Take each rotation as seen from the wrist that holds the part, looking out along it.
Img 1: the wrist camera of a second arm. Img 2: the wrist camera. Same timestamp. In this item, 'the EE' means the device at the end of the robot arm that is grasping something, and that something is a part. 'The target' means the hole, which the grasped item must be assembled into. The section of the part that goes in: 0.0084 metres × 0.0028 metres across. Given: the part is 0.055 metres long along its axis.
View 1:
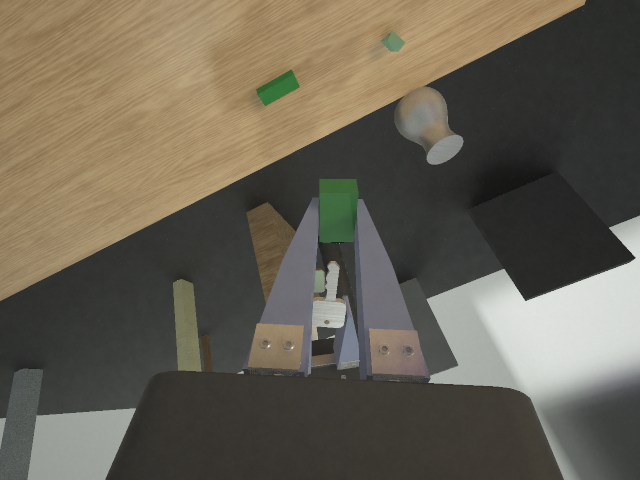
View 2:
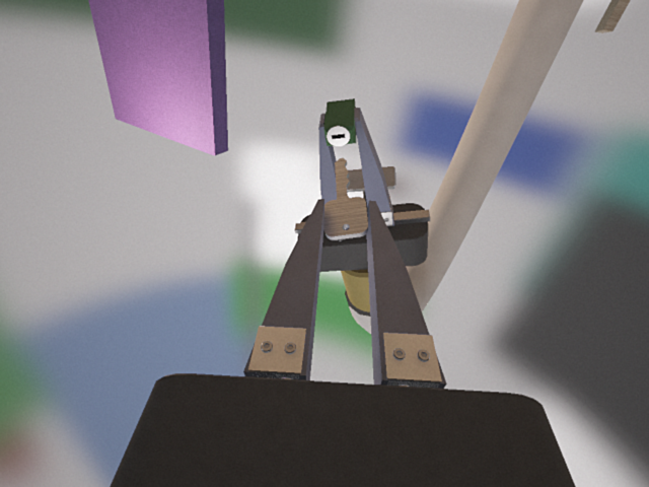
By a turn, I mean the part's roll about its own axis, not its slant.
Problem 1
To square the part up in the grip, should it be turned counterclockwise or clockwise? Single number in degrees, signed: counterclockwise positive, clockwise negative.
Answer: -11.8

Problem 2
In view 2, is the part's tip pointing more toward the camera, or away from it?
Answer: away
